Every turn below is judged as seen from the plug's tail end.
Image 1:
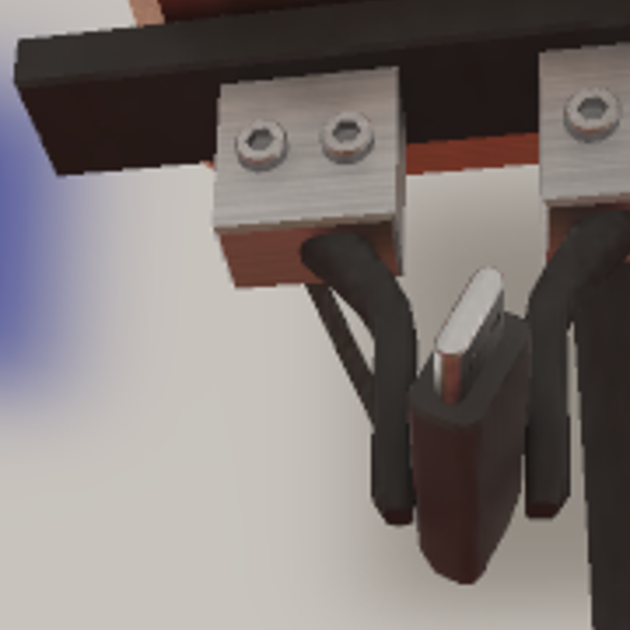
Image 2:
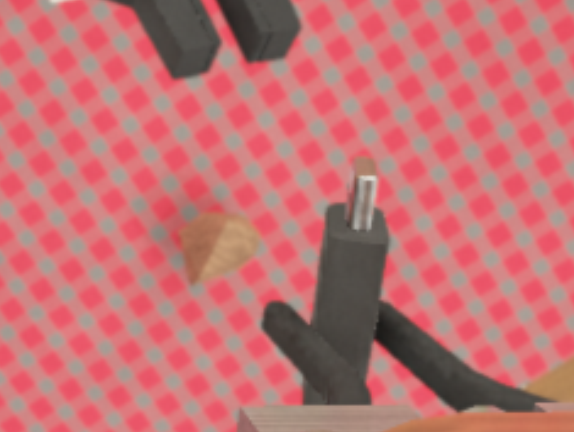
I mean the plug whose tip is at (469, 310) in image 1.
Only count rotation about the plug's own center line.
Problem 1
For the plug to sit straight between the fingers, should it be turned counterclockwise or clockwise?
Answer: Clockwise
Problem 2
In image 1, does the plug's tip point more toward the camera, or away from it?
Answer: Toward
